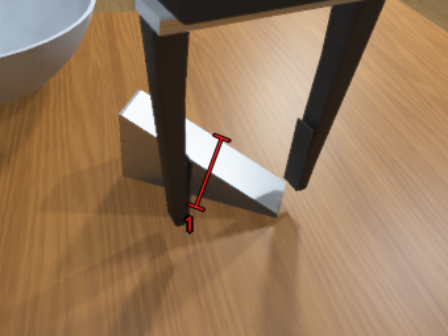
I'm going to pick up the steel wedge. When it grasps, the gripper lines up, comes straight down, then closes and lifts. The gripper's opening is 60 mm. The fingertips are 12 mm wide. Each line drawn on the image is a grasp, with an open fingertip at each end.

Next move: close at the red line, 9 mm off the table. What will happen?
It's held firmly, and lifts cleanly.
